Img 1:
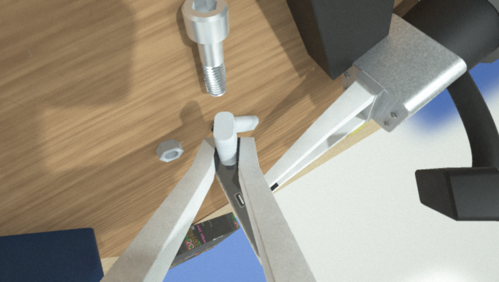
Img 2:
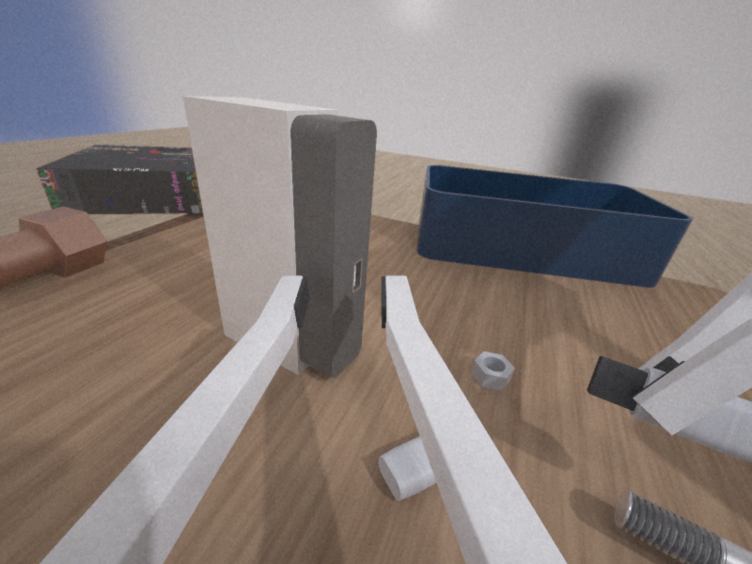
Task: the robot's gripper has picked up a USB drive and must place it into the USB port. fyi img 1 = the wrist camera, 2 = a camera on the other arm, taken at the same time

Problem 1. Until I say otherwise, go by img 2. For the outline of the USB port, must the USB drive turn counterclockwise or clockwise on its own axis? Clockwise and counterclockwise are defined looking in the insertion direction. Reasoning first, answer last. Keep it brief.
Across its leading end, its midline runs from [587, 392] to [600, 355]
Matched to the USB port, that would run from [586, 387] to [601, 359]
So it's rolled about 29° clockwise
=> counterclockwise

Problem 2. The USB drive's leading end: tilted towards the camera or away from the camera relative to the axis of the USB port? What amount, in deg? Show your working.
Leading end at [594, 374]
30 mm back along its center line: [716, 419]
If it were straight, that would be at [716, 419]
The difference has a component of 0.0 px towards the camera
At about 2.03 px/mm, that's 0.0 / 2.03 = 0.0 mm
Its rear end leans asin(0.0 / 30) = 0° that way
=> 0°

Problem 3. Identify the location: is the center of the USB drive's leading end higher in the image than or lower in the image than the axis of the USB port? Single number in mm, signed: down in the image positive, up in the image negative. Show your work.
Leading end at [594, 374], USB port at [357, 275]
Gap along the axis ≈ 87.5 mm
Pushed straight in, it lands at [357, 285]
Its miss has a component of 9.3 px down in the image
Scale that way ≈ 2.45 px/mm
Offset = 9.3 / 2.45 = 3.8 mm
=> 3.8

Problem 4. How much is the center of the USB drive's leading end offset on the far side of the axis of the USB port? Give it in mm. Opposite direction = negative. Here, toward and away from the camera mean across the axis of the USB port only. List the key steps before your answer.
Img 2: leading end at [594, 374], USB port at [357, 275]
Img 1: leading end at [230, 160], USB port at [240, 199]
Let g be the gap along the axis, d the offset away from img 2's camera, and s the offset downward in img 2
s ≈ 3.8 mm
In img 2 it looks 79.1 mm out along the axis: 0.89 g + 0.46 d - 0.01 s = 79.1
In img 1 it looks -1.8 mm across the axis (right is positive): -0.97 d + 0.26 s = -1.8
Solving: g = 87.4 mm, d = 2.9 mm
=> 2.9

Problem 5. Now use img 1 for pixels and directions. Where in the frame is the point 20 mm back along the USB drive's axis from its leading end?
[228, 146]

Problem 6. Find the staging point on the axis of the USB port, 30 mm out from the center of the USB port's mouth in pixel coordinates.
[239, 191]

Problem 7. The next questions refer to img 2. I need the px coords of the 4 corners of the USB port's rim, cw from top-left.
[354, 264], [361, 260], [359, 286], [353, 291]

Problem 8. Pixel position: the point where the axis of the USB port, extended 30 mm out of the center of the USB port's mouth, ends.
[425, 300]

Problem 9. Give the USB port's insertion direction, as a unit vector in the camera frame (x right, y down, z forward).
[-0.86, -0.31, 0.41]

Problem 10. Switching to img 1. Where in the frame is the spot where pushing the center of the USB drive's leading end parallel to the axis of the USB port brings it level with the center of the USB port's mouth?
[237, 195]
